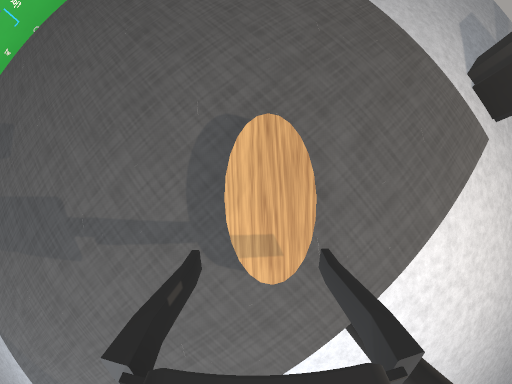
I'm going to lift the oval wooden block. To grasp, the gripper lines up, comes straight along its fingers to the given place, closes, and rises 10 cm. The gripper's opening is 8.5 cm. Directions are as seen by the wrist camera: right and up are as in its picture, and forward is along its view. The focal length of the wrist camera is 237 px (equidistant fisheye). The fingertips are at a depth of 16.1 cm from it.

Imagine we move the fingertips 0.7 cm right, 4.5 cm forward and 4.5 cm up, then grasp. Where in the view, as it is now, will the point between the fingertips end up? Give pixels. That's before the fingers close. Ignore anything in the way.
(267, 196)

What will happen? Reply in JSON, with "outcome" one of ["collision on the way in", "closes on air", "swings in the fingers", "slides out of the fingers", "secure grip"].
{"outcome": "secure grip"}

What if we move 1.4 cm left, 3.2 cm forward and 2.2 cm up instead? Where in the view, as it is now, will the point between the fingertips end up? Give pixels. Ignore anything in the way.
(242, 223)

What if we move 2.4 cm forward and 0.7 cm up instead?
(259, 244)
